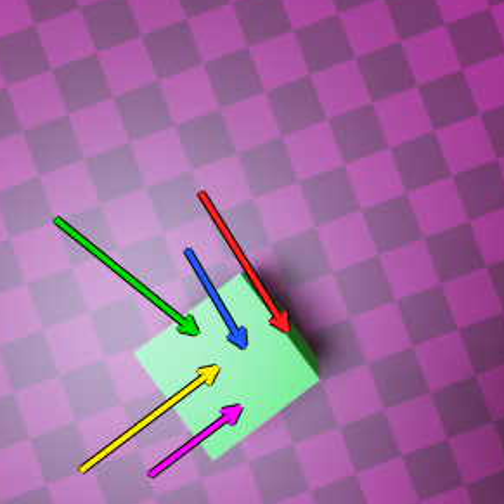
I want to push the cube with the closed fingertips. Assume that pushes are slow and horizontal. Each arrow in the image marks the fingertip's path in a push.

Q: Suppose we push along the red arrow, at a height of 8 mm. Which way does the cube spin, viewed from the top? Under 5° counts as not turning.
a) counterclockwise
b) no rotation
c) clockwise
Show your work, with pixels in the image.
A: The push goes from (201, 193) to (285, 329).
In the image, it goes mostly down.
The center of mass is at (233, 357). Projected to the push's height, it's at (237, 352).
The push's line passes right of the center of mass.
Pushing down, right of the center of mass, turns it clockwise.
Answer: c
